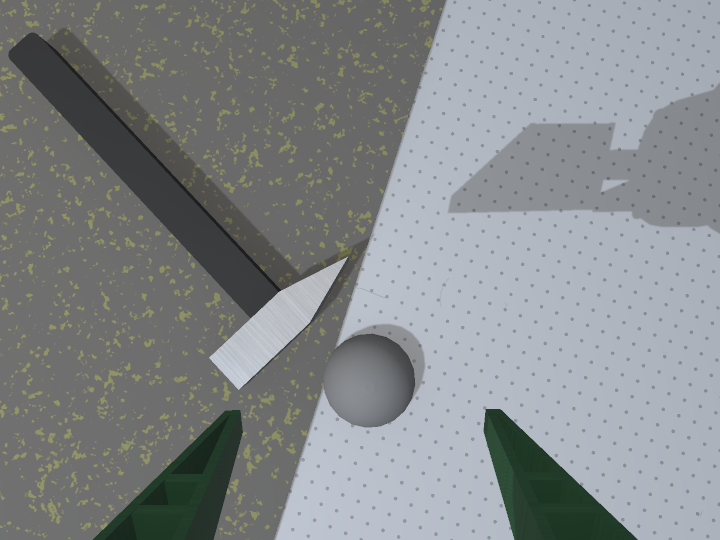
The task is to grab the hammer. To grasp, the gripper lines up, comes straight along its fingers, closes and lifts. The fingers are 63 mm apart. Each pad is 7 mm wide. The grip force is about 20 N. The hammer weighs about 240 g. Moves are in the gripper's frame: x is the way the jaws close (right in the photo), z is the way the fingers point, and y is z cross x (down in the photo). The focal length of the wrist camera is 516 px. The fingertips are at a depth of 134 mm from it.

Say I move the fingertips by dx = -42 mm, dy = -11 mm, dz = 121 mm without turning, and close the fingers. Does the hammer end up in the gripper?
No.

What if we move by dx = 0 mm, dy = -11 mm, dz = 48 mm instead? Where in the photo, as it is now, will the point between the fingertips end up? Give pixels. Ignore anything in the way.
(362, 303)

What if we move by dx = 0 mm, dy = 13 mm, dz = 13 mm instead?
(363, 429)

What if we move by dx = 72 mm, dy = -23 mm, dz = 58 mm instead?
(569, 260)

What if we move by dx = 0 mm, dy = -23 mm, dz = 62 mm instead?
(362, 257)
